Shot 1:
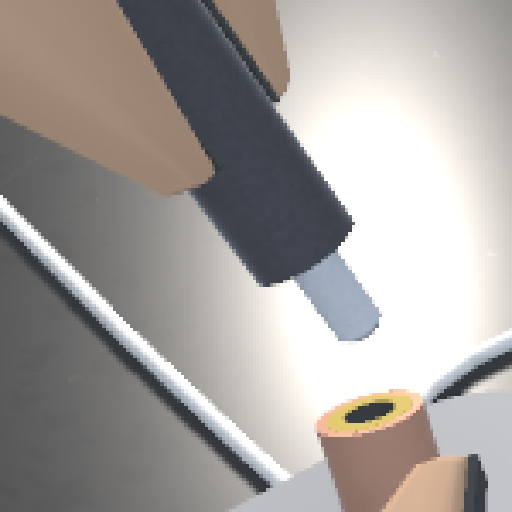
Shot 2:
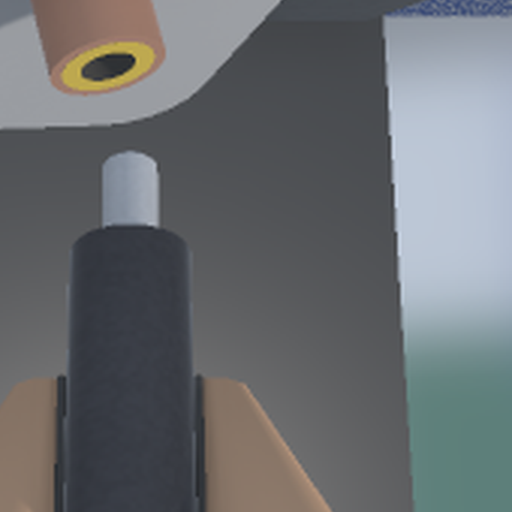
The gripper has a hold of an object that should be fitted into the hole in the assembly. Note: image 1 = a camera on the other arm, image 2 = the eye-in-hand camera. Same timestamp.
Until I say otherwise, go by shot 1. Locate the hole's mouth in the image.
(369, 412)
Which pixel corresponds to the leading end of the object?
(364, 332)
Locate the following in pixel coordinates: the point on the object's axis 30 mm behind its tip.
(192, 95)
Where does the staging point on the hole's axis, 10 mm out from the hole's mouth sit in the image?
(343, 329)
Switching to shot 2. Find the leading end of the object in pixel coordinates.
(130, 161)
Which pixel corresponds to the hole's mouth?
(108, 66)
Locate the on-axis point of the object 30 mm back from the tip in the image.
(130, 436)
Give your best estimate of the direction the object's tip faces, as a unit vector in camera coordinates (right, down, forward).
[0.00, -0.90, 0.43]
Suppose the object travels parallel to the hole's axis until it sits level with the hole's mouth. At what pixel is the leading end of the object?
(108, 77)
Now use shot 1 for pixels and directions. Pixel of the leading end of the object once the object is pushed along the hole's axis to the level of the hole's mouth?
(388, 411)
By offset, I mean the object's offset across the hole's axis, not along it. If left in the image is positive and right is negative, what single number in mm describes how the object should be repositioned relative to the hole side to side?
+2 mm
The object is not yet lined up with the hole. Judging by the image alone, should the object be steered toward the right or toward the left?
Toward the left
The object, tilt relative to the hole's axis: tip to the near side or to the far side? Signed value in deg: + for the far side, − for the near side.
+5
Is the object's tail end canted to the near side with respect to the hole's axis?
yes
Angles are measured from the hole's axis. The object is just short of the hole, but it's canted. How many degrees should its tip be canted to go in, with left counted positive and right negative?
+18°
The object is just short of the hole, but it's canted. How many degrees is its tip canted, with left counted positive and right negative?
-18°
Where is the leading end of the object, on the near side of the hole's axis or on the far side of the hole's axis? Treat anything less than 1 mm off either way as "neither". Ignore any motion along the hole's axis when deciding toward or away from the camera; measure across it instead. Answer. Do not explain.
near side
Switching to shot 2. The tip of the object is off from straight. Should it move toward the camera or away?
toward
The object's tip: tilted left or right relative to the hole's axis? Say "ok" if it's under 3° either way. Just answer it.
right
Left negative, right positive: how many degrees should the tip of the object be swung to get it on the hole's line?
-12°
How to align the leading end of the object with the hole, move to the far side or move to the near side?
near side
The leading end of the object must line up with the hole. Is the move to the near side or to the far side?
near side
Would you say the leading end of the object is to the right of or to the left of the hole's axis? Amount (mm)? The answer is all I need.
0 mm
